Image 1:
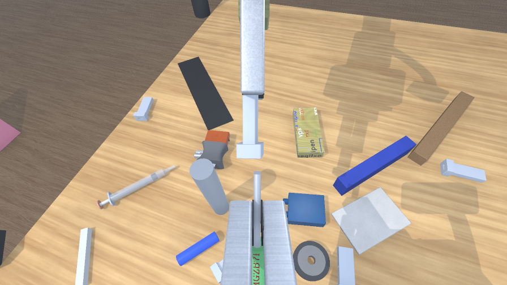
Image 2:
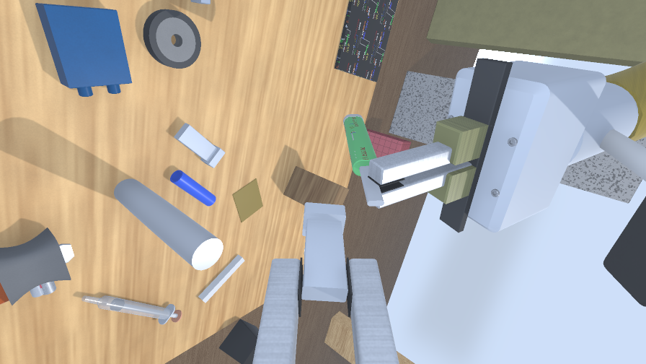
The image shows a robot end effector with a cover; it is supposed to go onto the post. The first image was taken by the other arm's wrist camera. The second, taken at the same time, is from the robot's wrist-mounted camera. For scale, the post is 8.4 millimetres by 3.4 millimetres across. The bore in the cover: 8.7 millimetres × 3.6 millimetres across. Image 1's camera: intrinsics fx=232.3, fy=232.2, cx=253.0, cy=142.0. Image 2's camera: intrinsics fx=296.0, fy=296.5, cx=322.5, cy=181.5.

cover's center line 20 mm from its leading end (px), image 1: [250, 122]
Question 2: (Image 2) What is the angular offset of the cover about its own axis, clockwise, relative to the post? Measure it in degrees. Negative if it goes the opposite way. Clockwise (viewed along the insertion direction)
6.9
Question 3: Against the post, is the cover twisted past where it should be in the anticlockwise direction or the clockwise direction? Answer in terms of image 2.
clockwise
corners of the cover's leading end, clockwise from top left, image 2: [305, 201], [345, 205], [341, 227], [302, 225]
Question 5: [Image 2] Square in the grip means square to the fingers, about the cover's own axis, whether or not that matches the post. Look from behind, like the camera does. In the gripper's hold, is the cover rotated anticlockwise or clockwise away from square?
It's rotated clockwise by 5.4 degrees.
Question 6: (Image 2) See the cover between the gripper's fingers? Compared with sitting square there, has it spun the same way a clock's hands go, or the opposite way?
It has spun the same way as a clock's hands, by 5.4°.
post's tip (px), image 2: [375, 203]
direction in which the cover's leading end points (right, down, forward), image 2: [-0.01, -0.52, 0.86]
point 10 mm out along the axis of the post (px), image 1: [257, 152]
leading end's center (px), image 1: [250, 156]
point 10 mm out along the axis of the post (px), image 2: [379, 215]
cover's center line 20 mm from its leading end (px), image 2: [323, 243]
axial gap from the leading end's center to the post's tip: 4.3 mm
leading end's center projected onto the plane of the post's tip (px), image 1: [250, 163]
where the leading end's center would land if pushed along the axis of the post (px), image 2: [323, 209]
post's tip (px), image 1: [257, 172]
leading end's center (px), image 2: [323, 215]
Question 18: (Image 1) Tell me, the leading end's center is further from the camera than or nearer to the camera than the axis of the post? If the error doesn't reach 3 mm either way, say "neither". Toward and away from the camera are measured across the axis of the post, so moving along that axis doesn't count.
further
